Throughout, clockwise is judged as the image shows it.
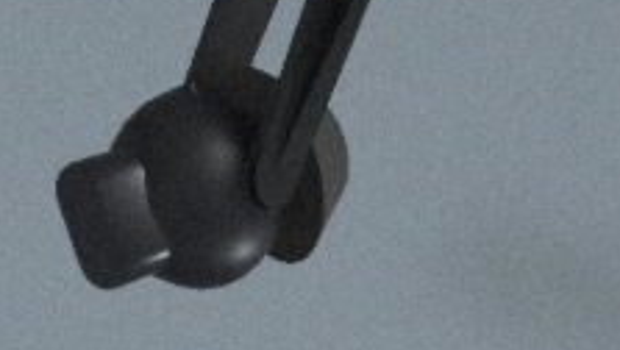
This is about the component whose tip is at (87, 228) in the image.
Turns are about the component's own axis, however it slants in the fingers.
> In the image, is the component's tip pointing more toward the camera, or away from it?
toward
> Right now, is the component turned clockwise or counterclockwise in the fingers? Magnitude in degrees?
counterclockwise, 14.2 deg
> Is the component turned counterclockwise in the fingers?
yes
